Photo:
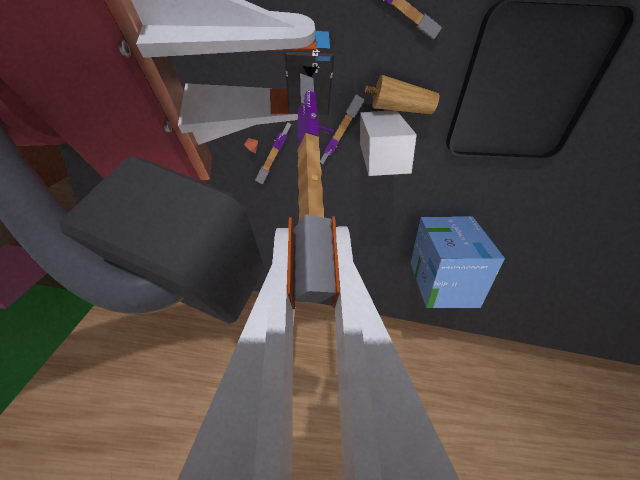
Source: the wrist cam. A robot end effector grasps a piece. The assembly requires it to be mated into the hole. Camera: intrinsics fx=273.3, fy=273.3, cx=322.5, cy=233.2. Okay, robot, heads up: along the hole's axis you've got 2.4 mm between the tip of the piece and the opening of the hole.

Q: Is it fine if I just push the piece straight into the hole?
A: Not yet. Turn the piece 21° counterclockwise, as seen from its tail end. Move the piece 2 mm right and 2 mm closer to the camera. Then guide it straight in.
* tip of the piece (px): (305, 79)
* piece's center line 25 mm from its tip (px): (307, 122)
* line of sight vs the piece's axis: 34°
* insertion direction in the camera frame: [-0.04, -0.89, 0.45]
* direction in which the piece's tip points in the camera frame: [-0.06, -0.89, 0.45]
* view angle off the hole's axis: 32°
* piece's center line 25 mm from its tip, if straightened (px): (305, 122)
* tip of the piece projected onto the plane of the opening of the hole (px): (305, 75)
